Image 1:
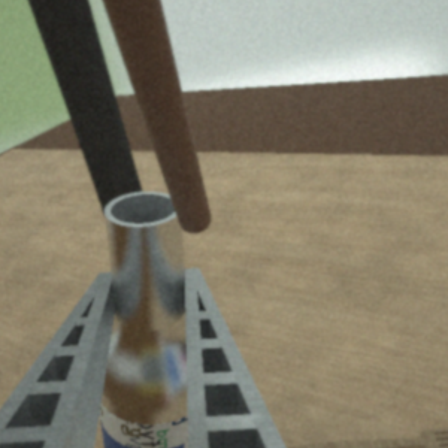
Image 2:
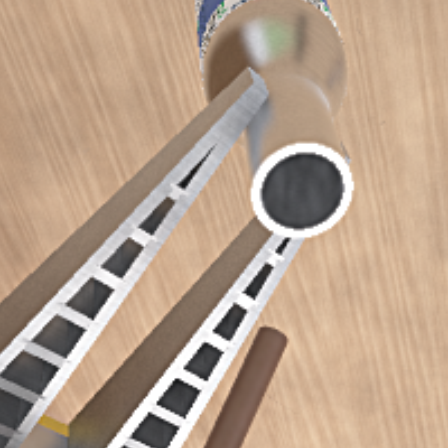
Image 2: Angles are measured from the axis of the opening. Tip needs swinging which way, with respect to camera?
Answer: Away from the camera.

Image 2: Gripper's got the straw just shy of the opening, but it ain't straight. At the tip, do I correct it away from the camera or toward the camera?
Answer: Away

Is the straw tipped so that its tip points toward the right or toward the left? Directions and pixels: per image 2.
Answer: Its tip points toward the right.

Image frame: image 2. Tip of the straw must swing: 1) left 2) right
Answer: 1

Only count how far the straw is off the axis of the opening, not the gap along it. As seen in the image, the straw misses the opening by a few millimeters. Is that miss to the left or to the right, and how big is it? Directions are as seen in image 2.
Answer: To the left, 11 mm

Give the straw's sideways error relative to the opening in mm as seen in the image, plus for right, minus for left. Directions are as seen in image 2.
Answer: -11 mm

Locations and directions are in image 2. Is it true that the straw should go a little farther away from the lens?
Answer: No

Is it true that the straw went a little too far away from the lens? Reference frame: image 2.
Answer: Yes
